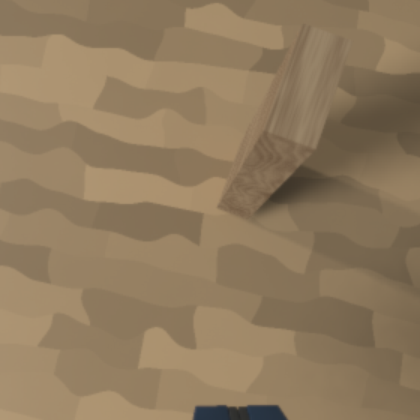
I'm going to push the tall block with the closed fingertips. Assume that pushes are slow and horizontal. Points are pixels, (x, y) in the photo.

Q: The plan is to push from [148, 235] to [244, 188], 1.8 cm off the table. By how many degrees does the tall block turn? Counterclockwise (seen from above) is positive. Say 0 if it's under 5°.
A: 33
